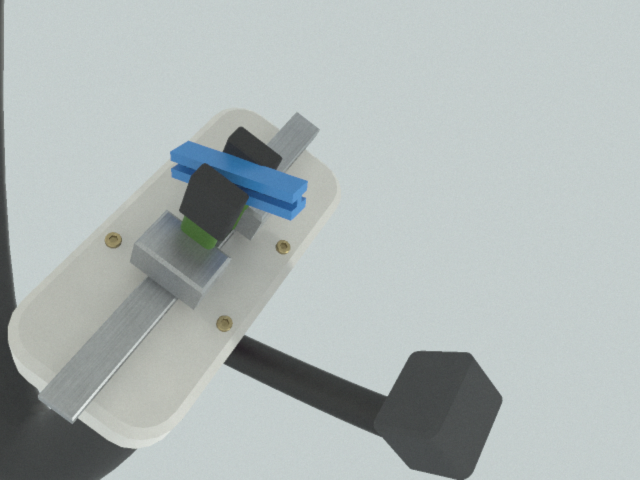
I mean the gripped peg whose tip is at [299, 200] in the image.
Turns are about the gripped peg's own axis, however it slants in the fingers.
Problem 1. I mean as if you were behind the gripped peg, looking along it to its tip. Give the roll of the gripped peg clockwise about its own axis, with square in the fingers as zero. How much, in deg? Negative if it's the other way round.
-16
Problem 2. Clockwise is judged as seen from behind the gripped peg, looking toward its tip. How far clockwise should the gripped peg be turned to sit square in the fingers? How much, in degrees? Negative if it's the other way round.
16
